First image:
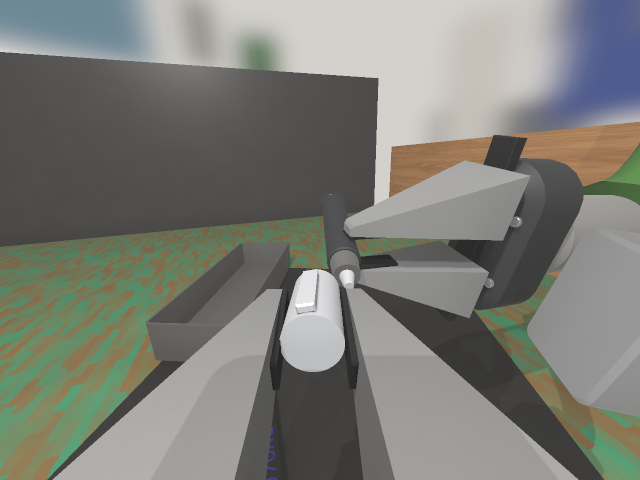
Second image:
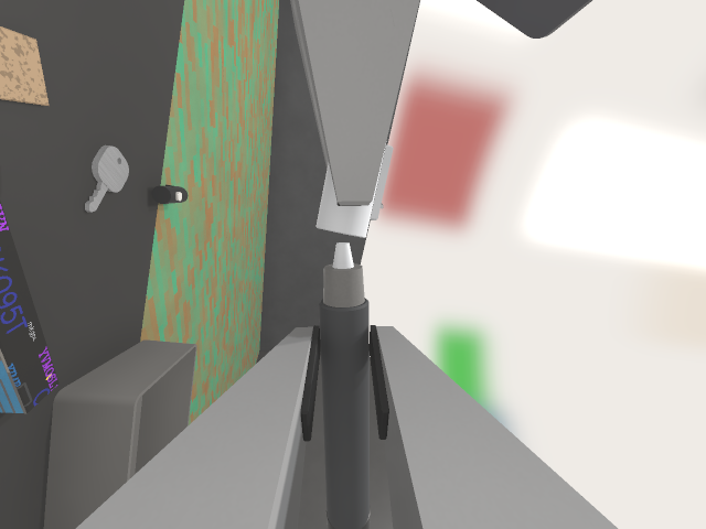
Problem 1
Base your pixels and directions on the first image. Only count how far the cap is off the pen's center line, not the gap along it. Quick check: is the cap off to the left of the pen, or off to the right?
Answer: It's off to the left.
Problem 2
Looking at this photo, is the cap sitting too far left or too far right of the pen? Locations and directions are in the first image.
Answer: It's sitting too far left.
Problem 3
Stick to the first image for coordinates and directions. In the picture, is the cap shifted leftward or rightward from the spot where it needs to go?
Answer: It's shifted leftward.
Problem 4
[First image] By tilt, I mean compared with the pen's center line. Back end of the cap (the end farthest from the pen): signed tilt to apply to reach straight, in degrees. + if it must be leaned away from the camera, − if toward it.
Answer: 13°
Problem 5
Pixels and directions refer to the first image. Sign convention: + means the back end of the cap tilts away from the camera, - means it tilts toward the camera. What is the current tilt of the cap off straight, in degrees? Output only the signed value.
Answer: -13
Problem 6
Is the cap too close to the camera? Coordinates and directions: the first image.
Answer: Yes.
